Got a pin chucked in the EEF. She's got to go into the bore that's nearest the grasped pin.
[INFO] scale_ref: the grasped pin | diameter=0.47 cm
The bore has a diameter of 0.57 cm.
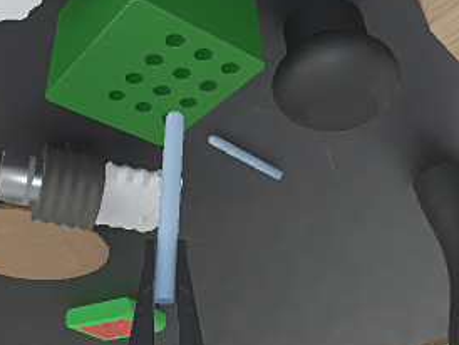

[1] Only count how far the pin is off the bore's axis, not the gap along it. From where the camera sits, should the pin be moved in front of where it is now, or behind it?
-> behind
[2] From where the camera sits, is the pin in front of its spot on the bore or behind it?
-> in front
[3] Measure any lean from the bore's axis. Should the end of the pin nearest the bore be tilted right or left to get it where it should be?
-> left
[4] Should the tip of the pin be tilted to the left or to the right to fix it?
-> The tip should be tilted to the left.
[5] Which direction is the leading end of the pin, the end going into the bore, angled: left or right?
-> right
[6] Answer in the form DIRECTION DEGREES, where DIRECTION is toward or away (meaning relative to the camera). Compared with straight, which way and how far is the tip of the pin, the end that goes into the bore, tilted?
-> toward 2
